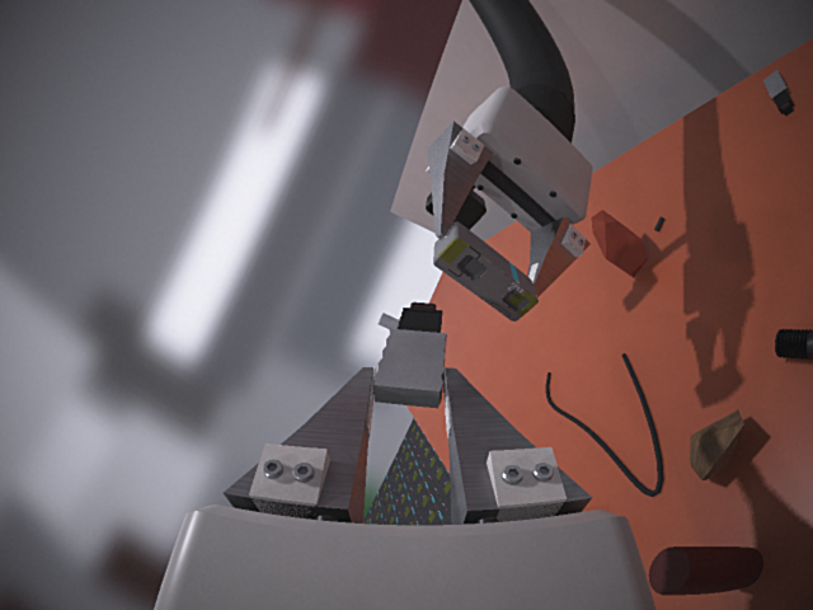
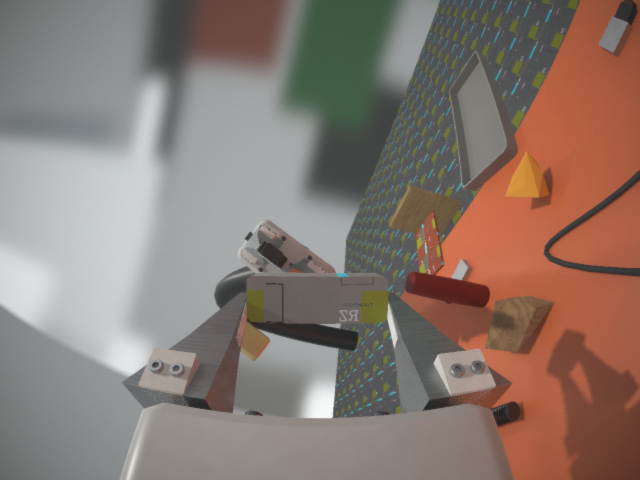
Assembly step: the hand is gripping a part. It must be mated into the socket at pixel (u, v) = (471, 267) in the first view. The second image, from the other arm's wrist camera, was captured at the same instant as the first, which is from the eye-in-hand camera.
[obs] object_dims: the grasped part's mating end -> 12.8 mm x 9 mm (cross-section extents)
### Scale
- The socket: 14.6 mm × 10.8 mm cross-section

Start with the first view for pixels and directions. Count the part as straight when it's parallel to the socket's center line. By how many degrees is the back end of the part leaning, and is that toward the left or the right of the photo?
2°, toward the left.

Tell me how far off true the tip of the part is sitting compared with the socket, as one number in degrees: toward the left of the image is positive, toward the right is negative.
-2°

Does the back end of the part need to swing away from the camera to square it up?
Yes

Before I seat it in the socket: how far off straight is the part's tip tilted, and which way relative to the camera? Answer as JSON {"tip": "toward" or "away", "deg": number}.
{"tip": "away", "deg": 9}

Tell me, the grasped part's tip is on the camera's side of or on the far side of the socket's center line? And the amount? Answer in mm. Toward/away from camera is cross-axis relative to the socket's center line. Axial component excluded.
far side, 7.5 mm

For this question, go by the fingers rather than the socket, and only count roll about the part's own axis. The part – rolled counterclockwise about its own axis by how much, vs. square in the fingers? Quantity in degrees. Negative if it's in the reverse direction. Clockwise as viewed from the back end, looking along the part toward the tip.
-1

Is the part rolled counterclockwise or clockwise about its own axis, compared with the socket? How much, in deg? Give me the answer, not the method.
counterclockwise, 36 degrees

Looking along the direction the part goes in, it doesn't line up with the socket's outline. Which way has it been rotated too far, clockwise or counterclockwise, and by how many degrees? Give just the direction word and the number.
counterclockwise 36
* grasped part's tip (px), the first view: (423, 310)
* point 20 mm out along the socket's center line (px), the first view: (474, 288)
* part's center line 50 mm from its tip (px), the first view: (411, 373)
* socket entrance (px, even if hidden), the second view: (290, 295)
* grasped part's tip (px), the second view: (272, 253)
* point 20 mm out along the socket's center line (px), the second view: (294, 290)
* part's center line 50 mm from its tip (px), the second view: (274, 258)
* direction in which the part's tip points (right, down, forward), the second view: [0.13, -0.13, -0.98]
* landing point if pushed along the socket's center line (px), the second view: (263, 254)
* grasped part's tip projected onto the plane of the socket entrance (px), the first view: (426, 279)
